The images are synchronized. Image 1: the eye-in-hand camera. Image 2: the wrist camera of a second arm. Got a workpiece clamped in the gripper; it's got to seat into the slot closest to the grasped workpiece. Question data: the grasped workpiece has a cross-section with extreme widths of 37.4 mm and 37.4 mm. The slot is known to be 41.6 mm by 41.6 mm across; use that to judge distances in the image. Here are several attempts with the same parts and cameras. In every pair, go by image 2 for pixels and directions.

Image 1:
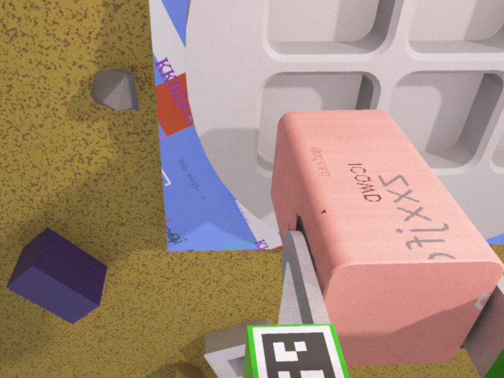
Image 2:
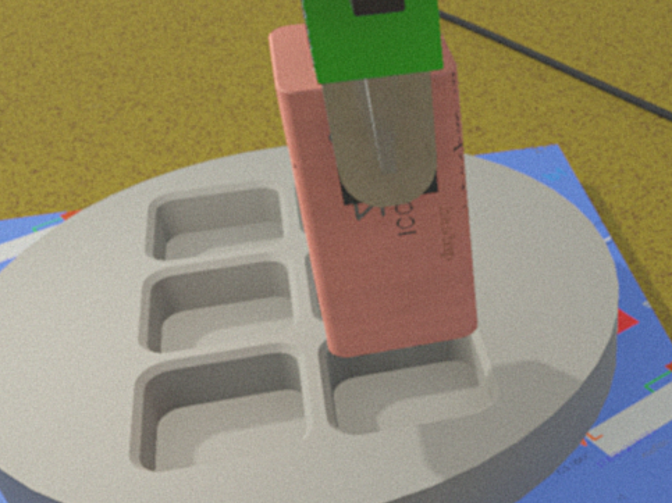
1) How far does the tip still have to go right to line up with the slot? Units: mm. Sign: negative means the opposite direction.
0.0

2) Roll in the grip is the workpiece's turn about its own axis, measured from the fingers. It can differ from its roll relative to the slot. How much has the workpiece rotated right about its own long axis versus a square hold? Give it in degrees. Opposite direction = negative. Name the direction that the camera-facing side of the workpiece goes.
0

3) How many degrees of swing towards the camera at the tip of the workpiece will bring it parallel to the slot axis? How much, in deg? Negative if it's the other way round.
0

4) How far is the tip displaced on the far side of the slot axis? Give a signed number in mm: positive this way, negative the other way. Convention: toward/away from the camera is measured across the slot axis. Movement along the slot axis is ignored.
0.0

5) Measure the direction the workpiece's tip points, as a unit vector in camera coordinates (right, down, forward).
[0.02, 0.76, 0.65]

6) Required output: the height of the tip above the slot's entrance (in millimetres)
21.7 mm

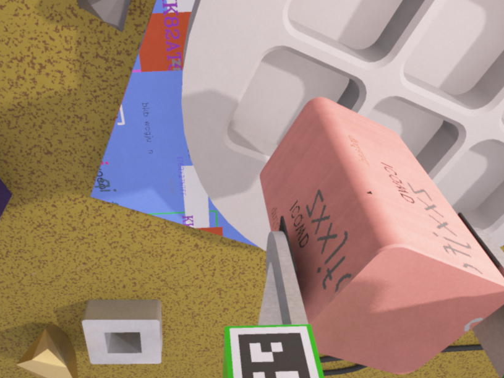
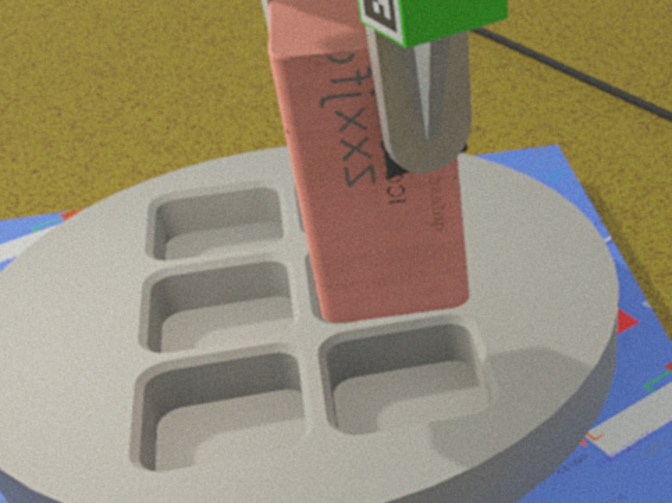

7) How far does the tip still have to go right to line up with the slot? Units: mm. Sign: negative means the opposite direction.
0.1

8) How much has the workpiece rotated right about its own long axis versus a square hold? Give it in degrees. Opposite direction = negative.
-26

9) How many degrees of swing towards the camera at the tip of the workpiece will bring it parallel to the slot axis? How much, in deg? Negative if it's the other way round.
0

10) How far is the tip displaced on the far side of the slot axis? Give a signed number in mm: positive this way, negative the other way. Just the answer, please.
9.0

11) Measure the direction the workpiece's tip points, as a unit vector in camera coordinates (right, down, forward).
[0.02, 0.76, 0.65]

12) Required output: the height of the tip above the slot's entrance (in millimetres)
25.1 mm

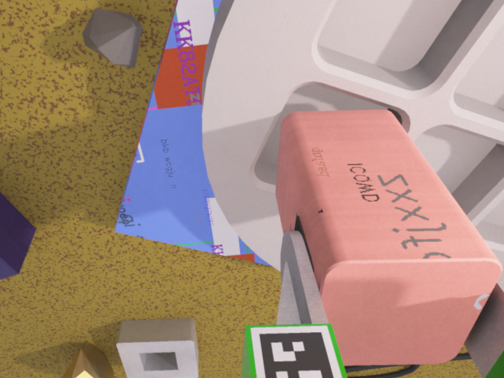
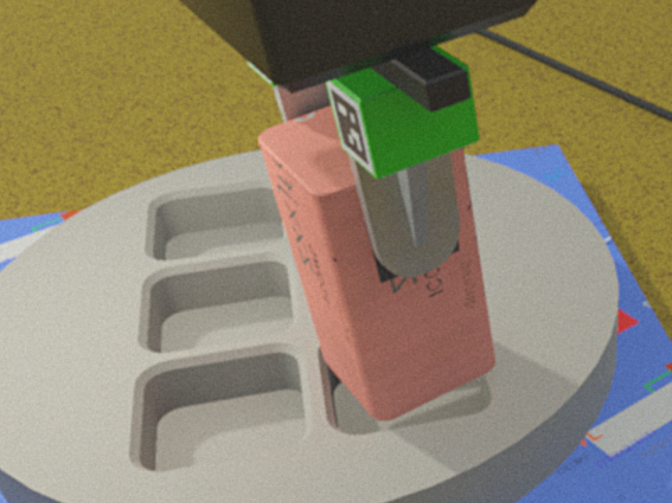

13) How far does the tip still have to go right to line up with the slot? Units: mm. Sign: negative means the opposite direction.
-1.2

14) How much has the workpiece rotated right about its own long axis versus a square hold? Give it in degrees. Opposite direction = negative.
1

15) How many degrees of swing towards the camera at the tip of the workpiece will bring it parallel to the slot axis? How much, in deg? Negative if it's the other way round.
2

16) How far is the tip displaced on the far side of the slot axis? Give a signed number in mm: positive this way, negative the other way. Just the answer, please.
2.5

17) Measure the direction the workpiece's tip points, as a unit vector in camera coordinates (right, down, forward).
[0.07, 0.73, 0.68]

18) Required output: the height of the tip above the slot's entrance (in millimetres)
1.5 mm

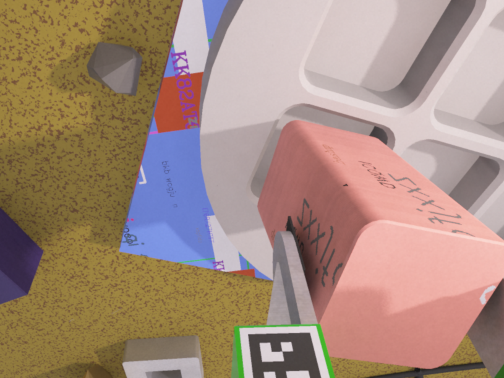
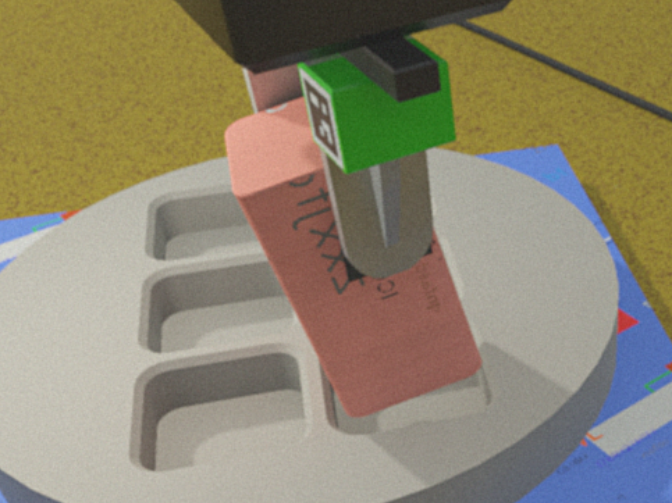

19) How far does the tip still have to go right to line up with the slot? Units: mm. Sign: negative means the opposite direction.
-0.1

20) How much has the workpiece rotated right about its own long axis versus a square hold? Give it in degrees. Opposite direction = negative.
-14

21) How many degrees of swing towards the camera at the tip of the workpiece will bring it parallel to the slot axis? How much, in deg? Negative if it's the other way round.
1

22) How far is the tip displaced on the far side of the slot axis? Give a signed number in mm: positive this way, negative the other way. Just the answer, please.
-1.4

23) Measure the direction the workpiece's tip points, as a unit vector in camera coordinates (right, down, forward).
[0.21, 0.70, 0.68]

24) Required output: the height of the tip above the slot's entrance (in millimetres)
6.6 mm
